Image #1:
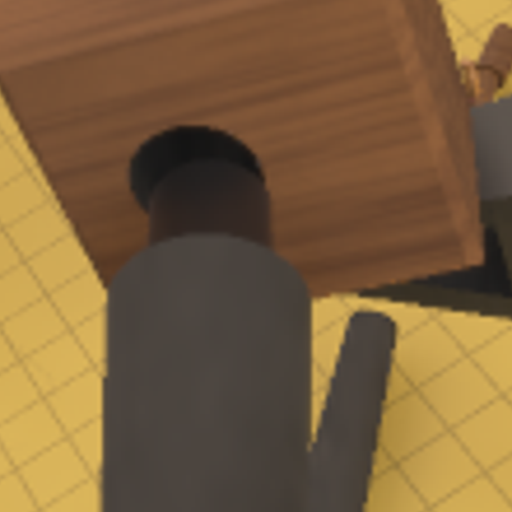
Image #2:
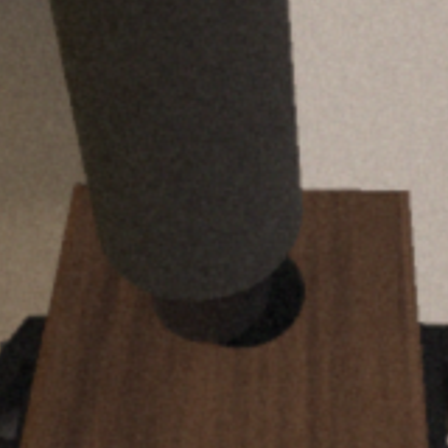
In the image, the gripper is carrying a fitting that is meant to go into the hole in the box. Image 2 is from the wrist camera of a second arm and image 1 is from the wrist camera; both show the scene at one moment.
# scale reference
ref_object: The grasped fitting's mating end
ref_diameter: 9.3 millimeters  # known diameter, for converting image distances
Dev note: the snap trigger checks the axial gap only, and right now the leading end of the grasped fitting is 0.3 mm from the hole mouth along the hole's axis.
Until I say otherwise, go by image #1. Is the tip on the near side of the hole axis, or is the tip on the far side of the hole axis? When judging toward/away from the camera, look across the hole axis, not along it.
Far side
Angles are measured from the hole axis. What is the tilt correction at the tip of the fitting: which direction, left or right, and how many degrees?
Right, 2°
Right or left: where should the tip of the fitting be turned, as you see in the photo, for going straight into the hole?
right
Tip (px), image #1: [211, 205]
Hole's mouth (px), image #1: [196, 179]
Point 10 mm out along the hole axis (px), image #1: [188, 270]
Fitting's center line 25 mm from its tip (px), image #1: [206, 455]
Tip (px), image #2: [211, 292]
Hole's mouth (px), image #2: [241, 291]
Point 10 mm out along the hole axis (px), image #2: [238, 217]
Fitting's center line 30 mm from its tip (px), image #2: [175, 25]
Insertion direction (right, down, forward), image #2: [-0.02, 0.68, 0.73]
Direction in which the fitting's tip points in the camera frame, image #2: [0.00, 0.66, 0.75]
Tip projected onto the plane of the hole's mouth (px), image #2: [211, 294]
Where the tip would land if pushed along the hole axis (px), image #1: [211, 202]
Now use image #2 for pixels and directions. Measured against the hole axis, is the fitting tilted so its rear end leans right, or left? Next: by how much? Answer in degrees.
Left, 1°
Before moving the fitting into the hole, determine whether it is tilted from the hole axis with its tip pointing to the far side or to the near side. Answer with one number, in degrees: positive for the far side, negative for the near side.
+1
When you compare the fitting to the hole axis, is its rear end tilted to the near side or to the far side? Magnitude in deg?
Near side, 1°
